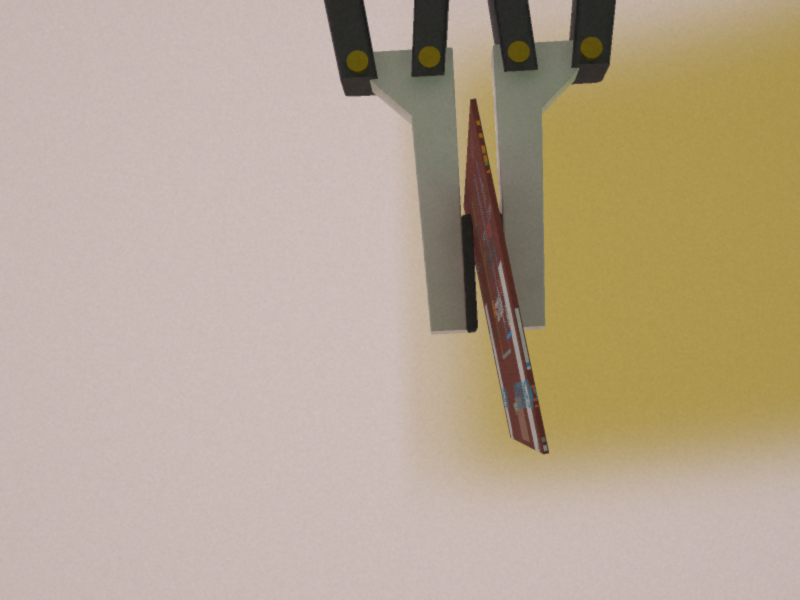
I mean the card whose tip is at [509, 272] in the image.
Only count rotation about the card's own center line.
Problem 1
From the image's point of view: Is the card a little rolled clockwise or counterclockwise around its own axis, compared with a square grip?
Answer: counterclockwise
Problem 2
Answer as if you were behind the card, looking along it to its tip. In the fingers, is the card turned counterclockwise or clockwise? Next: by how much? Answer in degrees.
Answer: clockwise, 8°
